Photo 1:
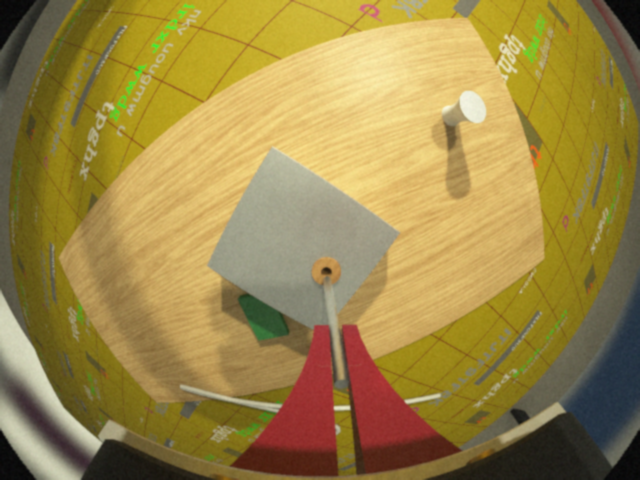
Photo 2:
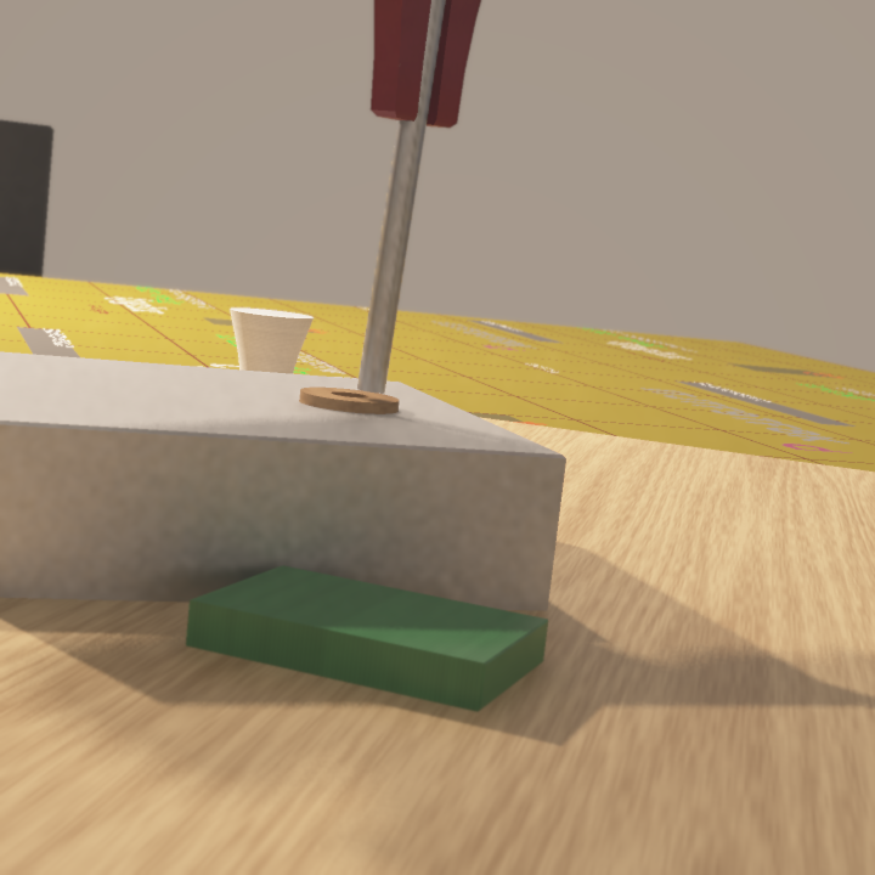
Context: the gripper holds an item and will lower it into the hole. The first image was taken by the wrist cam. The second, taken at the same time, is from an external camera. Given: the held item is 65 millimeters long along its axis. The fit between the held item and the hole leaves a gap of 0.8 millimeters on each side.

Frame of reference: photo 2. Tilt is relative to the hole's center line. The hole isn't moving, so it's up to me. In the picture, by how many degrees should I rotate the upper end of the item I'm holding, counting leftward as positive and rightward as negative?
3°
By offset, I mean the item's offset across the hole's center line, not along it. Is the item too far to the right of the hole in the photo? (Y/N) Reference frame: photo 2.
Y
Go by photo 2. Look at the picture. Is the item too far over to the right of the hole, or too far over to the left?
right
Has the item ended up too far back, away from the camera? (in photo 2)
No
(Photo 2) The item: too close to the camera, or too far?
Too close
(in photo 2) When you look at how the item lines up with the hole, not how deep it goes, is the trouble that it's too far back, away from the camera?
No
